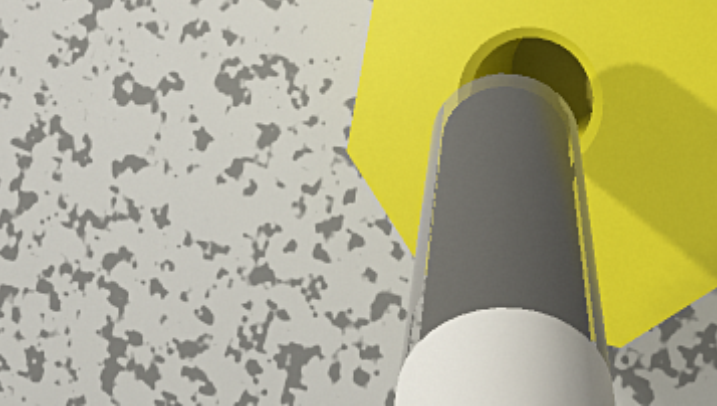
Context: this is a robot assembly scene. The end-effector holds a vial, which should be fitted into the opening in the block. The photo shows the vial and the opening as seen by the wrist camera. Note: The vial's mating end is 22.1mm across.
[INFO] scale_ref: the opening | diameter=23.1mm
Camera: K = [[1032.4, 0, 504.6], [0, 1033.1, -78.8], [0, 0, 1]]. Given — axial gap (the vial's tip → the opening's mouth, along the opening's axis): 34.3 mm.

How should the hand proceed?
Swing the vial's rear end 10° left and 19° up in the image, pivoting on its tip. Shift the vial 1.6 mm left. Then push it straight in.

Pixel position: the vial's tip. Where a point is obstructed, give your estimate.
(505, 137)

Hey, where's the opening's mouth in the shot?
(529, 100)

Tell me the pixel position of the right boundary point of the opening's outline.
(592, 102)

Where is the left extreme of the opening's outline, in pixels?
(468, 99)

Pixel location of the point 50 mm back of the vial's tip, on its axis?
(505, 377)

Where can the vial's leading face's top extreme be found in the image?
(505, 77)

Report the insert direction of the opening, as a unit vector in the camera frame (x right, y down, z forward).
[0.18, 0.02, 0.98]

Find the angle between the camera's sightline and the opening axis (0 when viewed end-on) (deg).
12°

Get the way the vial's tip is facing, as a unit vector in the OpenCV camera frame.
[0.00, -0.30, 0.95]

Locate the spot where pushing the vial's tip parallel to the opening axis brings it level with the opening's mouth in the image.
(537, 103)

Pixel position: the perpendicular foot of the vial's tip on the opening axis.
(494, 134)

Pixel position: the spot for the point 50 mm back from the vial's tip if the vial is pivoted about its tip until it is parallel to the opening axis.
(419, 225)
